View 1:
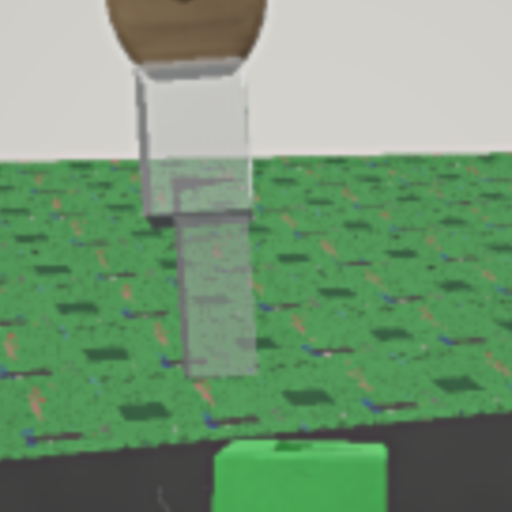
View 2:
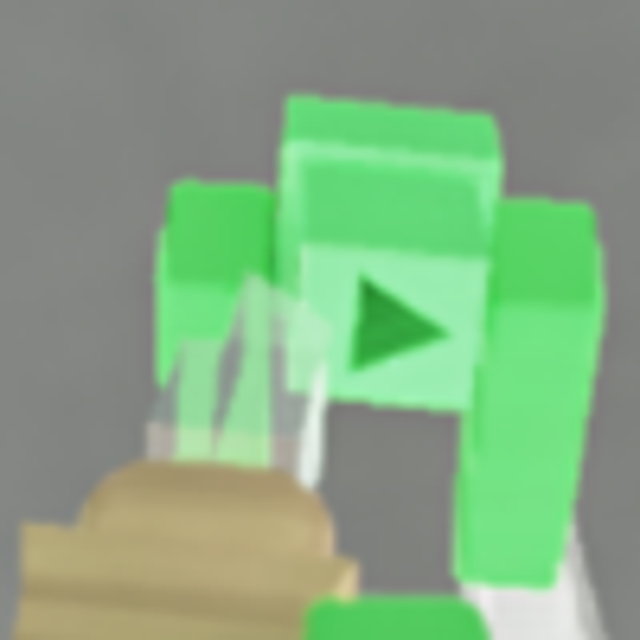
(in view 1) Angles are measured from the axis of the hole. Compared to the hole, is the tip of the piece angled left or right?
Right.
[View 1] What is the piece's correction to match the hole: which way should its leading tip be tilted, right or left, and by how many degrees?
Left, 5 degrees
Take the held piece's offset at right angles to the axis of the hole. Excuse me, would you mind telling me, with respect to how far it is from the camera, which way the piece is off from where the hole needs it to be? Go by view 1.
Too far from the camera
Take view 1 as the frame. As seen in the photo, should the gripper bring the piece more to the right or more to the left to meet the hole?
It should bring it more to the right.
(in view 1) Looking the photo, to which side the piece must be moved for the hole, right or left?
Right
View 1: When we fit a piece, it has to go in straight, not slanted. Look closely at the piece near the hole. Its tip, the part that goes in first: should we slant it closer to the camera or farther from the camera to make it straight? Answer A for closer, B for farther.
B
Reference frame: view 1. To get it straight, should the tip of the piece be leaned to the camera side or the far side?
Lean it 4° to the far side.
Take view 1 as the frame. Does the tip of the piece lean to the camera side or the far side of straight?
It leans to the camera side, by 4°.
